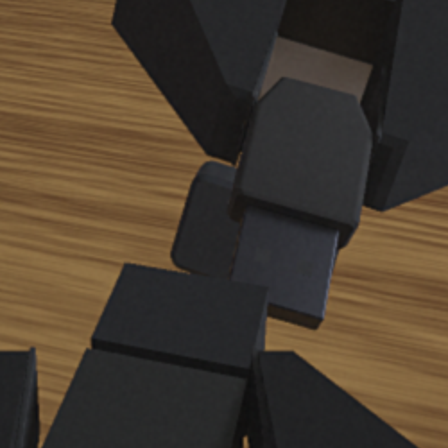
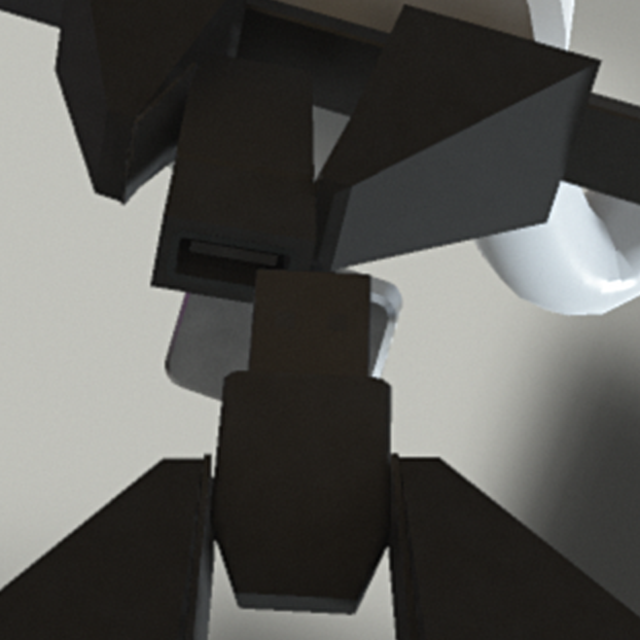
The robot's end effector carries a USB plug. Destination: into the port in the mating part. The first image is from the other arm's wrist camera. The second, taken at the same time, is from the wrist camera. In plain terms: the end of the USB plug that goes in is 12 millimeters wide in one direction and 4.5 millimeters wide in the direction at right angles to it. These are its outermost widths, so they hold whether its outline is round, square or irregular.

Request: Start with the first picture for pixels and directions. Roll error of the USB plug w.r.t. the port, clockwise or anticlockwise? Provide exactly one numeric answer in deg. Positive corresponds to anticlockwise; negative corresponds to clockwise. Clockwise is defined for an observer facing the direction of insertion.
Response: 12
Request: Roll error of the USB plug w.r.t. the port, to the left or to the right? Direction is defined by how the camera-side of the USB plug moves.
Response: Right
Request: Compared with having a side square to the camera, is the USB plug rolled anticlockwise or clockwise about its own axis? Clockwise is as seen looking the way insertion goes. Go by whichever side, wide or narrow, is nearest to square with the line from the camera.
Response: Anticlockwise
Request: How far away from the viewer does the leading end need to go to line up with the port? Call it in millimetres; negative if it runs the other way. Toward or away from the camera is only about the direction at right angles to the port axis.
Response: -2
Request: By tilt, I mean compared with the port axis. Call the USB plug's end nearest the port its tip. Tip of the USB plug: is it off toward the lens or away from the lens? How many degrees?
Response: Away from the lens, 29°
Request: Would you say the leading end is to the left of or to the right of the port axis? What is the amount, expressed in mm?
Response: Right, 9 mm
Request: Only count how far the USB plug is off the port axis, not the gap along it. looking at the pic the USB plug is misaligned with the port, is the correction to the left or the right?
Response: to the left
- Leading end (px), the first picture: (271, 312)
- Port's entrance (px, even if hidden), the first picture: (194, 306)
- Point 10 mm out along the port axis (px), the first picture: (211, 254)
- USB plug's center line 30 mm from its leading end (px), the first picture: (313, 105)
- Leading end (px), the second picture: (314, 280)
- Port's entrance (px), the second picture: (232, 264)
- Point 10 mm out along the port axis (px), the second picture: (226, 319)
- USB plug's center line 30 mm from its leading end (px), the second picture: (297, 586)
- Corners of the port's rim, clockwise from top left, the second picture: (180, 236), (291, 255), (282, 291), (173, 273)
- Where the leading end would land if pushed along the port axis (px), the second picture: (313, 251)
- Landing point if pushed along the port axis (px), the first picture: (265, 343)
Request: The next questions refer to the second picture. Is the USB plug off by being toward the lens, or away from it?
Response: Toward the lens, 2 mm.
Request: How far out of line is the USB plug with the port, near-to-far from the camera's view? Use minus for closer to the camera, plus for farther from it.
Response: -2 mm
